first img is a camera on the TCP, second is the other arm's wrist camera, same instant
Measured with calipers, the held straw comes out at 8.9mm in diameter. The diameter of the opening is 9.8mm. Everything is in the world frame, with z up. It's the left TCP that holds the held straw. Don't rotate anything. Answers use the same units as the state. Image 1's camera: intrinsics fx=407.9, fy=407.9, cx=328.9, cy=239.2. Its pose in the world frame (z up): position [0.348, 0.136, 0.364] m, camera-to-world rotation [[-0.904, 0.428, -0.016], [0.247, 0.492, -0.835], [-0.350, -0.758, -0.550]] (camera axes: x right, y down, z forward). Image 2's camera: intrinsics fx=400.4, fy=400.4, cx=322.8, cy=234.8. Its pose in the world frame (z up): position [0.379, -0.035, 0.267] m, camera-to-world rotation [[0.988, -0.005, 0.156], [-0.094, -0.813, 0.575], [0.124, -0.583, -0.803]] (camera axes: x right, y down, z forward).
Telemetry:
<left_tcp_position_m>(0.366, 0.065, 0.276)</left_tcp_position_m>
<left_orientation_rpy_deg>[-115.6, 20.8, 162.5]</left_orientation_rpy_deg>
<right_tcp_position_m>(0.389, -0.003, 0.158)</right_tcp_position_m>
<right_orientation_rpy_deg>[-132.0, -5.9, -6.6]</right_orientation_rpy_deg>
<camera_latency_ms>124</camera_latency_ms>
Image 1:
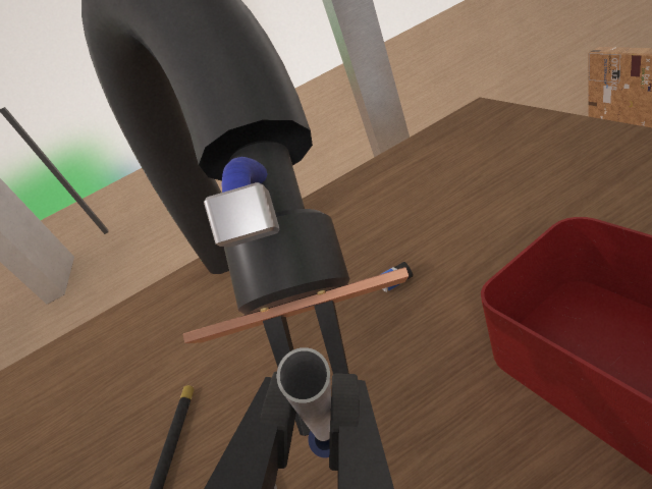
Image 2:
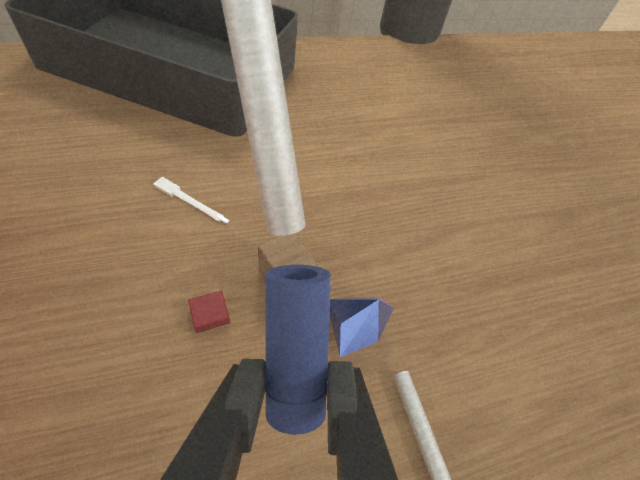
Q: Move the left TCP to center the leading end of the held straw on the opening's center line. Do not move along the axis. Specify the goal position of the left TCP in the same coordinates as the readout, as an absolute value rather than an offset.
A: (0.370, 0.069, 0.272)

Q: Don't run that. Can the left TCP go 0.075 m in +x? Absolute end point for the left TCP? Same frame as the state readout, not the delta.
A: (0.441, 0.065, 0.276)
